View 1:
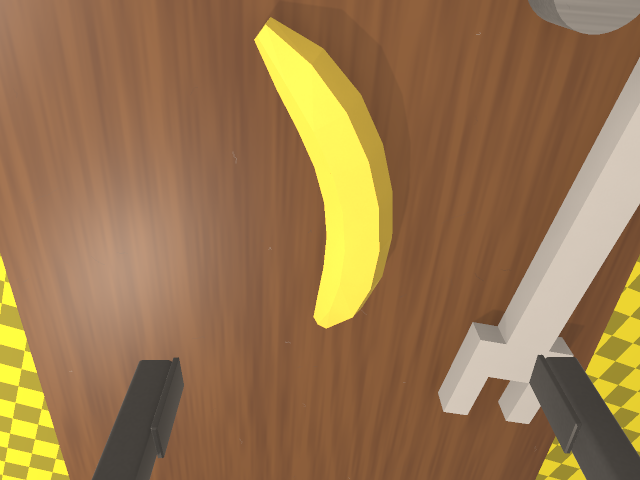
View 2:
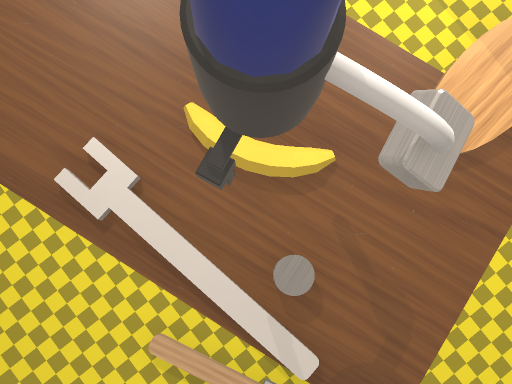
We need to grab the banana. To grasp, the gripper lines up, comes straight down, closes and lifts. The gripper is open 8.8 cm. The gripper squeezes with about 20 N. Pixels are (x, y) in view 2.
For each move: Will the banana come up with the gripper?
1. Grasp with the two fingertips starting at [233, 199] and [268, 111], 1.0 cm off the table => Yes
